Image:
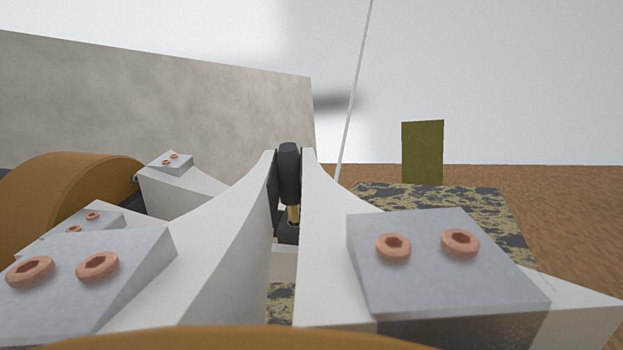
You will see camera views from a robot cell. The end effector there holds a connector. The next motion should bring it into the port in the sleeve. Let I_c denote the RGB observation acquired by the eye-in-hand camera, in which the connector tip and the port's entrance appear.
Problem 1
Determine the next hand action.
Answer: Roll the connector 9° clockwise, as seen from its rear end. Shift the connector 1 mm right and 2 mm farther from the camera. Then guide it straight in.
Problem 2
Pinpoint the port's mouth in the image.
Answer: (295, 216)
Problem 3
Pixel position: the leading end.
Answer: (294, 213)
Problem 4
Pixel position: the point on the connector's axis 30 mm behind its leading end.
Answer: (287, 150)
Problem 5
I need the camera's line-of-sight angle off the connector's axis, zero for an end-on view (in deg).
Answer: 56°
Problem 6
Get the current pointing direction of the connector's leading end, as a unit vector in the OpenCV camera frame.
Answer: [0.06, 0.89, 0.44]
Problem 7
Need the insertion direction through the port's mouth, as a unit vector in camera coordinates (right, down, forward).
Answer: [0.06, 0.89, 0.44]
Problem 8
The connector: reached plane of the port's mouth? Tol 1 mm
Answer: No
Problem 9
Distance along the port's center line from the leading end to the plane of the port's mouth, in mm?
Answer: 3 mm
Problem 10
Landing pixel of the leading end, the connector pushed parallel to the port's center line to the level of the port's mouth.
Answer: (294, 219)
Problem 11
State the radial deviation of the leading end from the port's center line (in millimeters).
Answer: 2 mm
